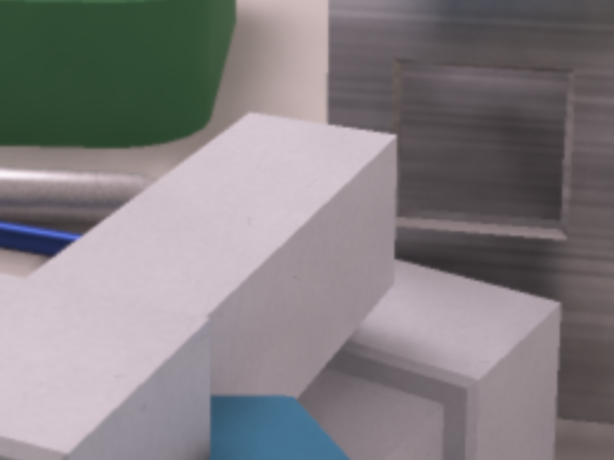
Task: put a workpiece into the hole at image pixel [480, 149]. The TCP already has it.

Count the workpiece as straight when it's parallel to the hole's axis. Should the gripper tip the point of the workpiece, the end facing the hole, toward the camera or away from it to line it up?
Away from it
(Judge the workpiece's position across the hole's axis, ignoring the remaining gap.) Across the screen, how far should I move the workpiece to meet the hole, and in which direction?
18.3 mm to the right
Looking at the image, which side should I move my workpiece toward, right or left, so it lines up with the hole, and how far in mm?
Right, 18.3 mm
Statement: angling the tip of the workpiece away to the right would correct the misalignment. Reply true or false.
false
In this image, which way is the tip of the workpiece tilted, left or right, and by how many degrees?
Right, 13 degrees
